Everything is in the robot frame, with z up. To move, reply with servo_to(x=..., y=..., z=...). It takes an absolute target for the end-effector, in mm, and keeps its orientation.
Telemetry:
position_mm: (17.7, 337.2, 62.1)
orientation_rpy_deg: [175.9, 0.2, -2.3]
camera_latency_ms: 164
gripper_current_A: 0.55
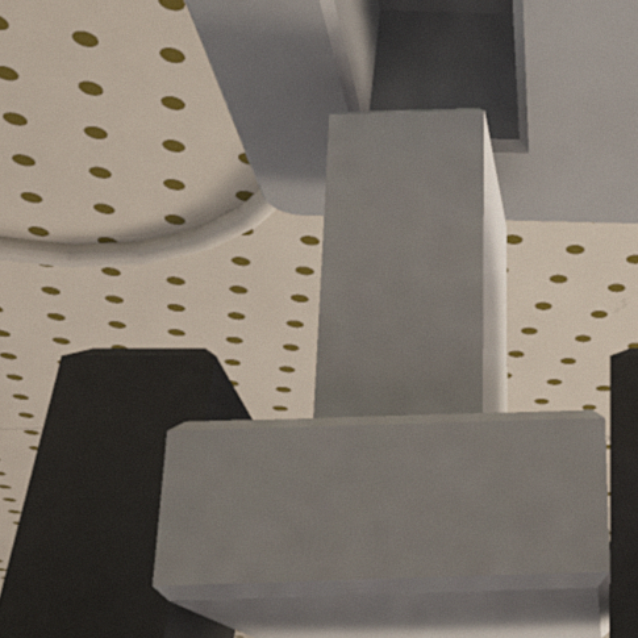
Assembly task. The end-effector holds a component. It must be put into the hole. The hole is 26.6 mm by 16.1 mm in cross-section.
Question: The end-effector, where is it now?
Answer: (17.7, 337.2, 62.1)
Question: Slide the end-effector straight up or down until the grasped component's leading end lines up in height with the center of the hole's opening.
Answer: servo_to(x=17.7, y=337.2, z=56.6)
